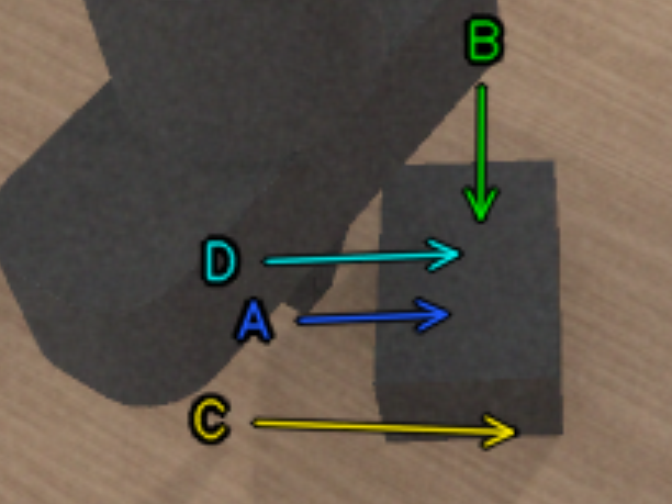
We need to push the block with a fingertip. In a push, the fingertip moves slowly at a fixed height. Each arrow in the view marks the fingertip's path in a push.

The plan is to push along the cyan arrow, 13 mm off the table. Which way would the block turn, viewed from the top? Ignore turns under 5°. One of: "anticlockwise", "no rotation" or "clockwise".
clockwise
